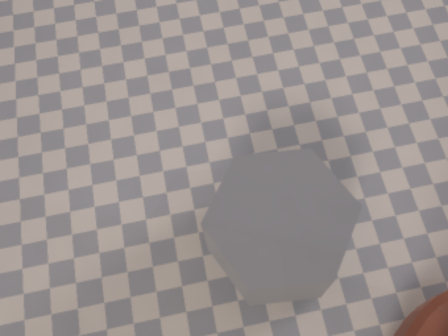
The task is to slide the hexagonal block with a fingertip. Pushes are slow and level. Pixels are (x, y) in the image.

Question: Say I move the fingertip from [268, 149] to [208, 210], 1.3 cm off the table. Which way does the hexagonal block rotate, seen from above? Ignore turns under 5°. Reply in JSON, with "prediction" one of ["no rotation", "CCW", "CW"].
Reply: {"prediction": "CCW"}
